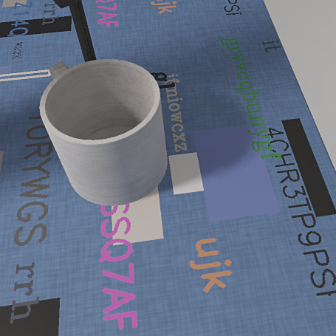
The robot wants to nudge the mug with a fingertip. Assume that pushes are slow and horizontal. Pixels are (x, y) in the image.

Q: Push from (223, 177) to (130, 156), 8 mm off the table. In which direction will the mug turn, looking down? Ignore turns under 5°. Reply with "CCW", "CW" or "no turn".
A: no turn
